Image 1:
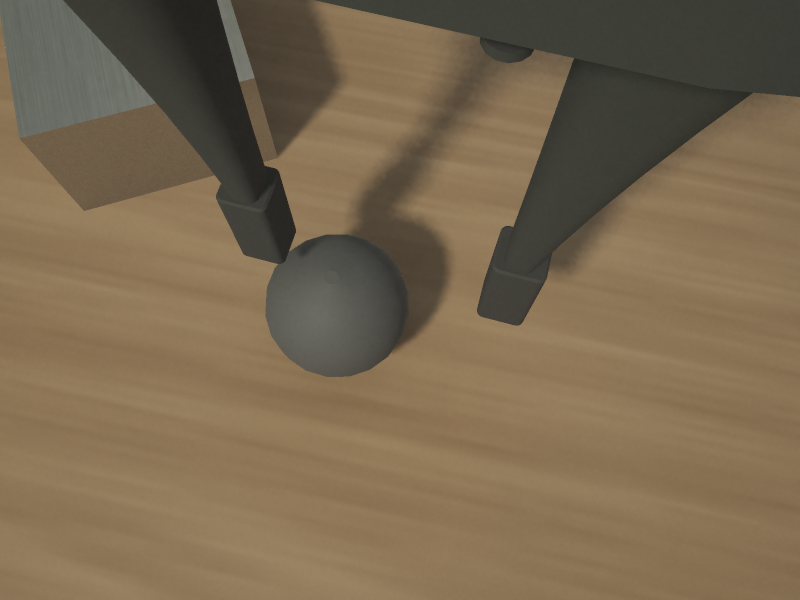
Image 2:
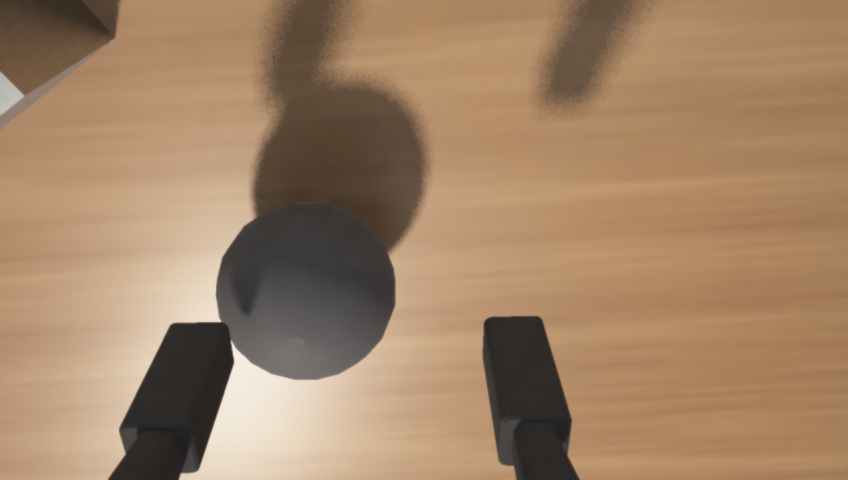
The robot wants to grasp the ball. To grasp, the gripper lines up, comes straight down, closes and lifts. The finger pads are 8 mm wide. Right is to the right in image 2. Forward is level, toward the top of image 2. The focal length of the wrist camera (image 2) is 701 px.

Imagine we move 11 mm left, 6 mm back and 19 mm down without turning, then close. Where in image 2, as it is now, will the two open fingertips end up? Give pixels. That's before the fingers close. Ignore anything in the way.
(200, 309) and (419, 305)

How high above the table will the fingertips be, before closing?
22 mm

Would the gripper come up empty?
No
